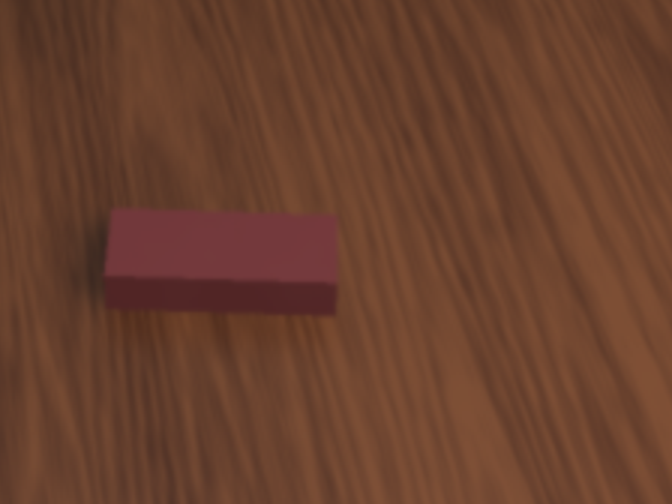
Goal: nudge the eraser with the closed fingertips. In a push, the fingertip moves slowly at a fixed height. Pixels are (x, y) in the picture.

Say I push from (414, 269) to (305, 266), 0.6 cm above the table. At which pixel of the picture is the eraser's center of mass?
(223, 261)

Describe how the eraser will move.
It slides along with almost no turn.
